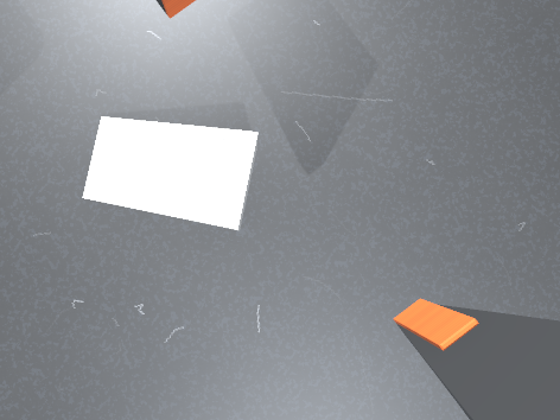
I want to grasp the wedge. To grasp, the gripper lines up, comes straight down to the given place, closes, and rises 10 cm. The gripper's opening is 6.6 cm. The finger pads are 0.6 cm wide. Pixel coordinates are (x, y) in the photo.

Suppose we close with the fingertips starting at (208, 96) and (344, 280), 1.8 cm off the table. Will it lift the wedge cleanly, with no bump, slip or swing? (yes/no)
no
